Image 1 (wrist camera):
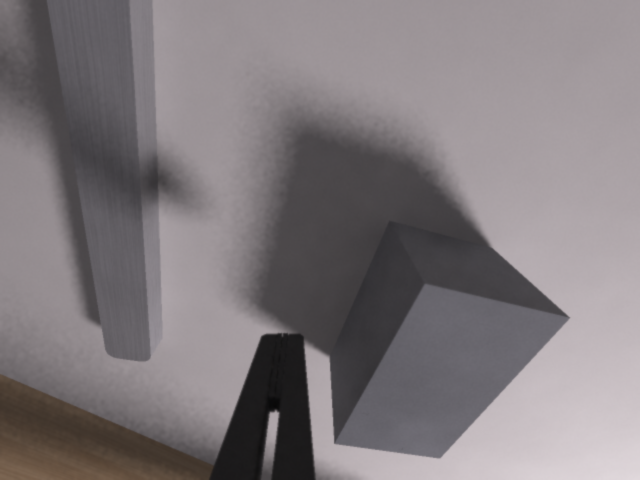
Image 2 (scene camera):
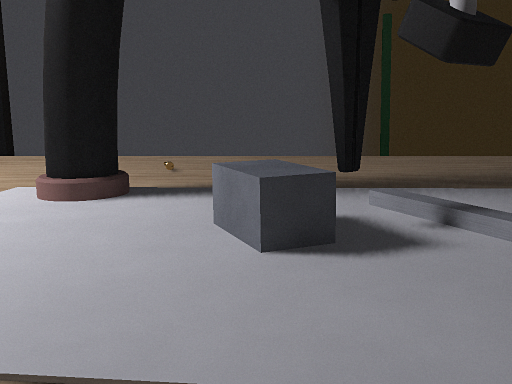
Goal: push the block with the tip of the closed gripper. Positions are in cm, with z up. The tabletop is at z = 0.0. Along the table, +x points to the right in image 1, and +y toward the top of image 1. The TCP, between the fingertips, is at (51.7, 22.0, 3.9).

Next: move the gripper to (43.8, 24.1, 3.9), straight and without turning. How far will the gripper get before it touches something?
All the way
